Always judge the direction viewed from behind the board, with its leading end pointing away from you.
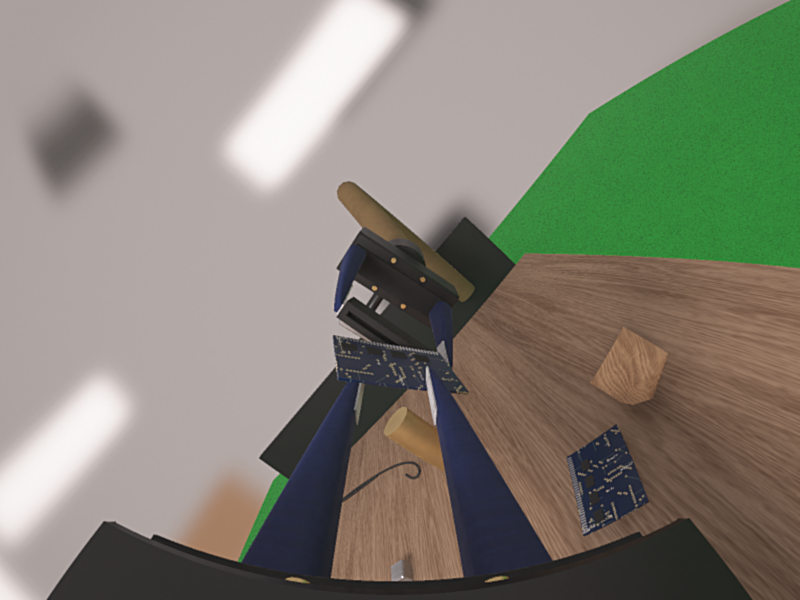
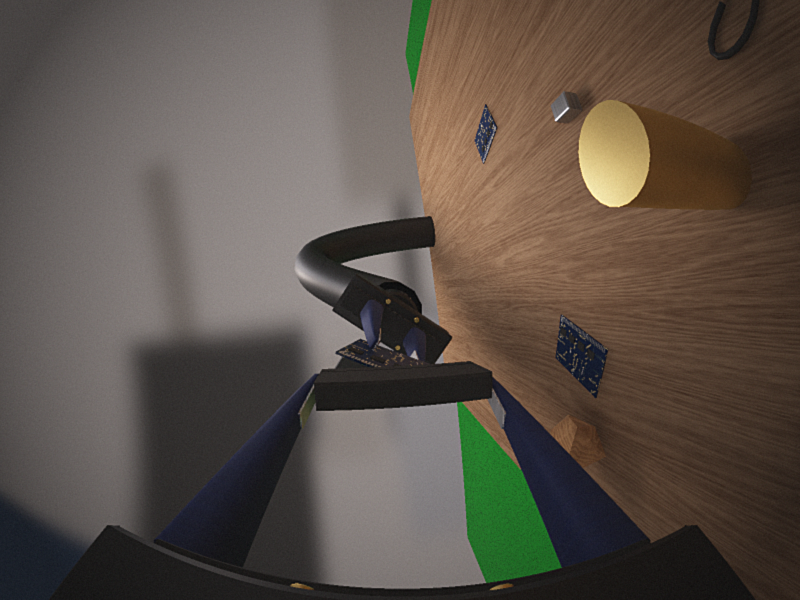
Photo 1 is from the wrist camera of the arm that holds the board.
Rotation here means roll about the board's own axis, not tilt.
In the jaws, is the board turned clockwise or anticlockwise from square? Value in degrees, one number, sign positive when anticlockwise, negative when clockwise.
-17
